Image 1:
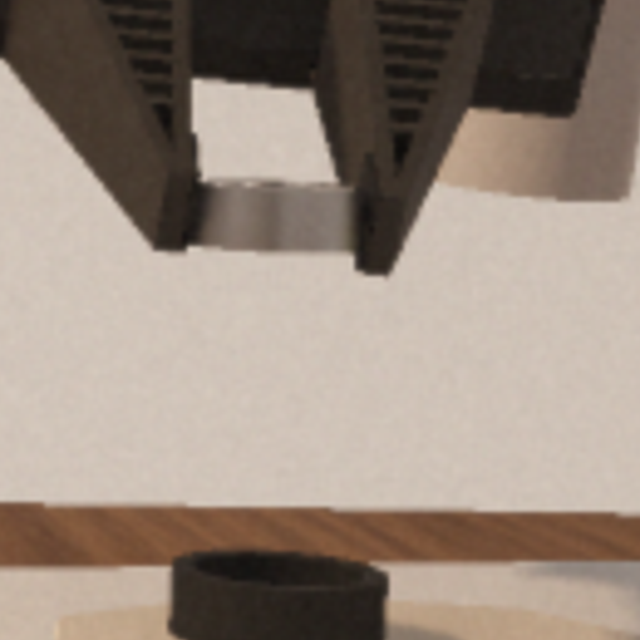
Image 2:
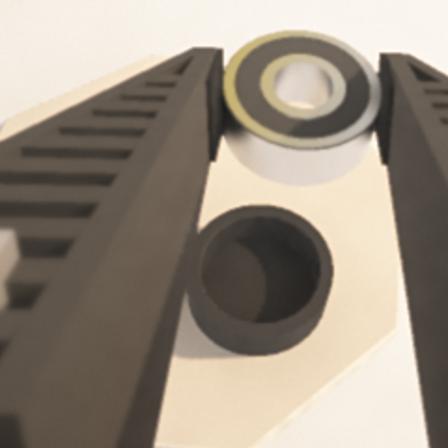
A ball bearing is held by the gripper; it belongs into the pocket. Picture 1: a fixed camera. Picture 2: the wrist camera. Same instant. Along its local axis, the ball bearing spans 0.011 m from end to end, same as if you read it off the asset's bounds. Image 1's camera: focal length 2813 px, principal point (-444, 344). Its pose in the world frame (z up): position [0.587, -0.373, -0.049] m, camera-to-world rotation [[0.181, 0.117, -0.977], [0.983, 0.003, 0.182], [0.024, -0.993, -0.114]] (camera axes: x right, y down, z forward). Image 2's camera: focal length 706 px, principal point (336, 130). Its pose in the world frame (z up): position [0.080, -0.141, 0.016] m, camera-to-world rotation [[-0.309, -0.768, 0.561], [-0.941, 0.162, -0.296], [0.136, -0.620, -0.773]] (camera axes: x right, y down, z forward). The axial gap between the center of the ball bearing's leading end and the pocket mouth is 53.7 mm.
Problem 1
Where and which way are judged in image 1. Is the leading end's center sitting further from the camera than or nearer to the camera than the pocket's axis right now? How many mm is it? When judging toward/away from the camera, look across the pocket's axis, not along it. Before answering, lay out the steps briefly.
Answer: Image 1: leading end at (274, 247), pocket at (279, 568)
Image 2: leading end at (297, 123), pocket at (261, 266)
Let g be the gap along the axis, d the offset away from image 1's camera, and s the offset to the right in image 1
s ≈ -3.6 mm
In image 1 it looks 52.6 mm out along the axis: 0.98 g + 0.18 d = 52.6
In image 2 it looks 25.9 mm out along the axis: 0.46 g - 0.88 d + 0.07 s = 25.9
Solving: g = 54.0 mm, d = -1.5 mm
So: 1.5 mm nearer
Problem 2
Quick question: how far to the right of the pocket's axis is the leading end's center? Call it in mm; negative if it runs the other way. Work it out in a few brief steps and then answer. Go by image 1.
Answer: Leading end at (274, 247), pocket at (279, 568)
Gap along the axis ≈ 53.7 mm
Pushed straight in, it lands at (257, 568)
Its miss has a component of 22.0 px to the left
Scale that way ≈ 6.19 px/mm
Offset = 22.0 / 6.19 = 3.6 mm
So: -3.6
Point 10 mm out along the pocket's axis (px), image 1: (282, 509)
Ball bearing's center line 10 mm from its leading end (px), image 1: (277, 187)
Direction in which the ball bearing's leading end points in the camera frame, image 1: [-0.03, 0.99, 0.11]
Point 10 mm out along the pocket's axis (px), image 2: (263, 245)
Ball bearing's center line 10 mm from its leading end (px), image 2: (303, 86)
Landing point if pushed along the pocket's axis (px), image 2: (276, 264)
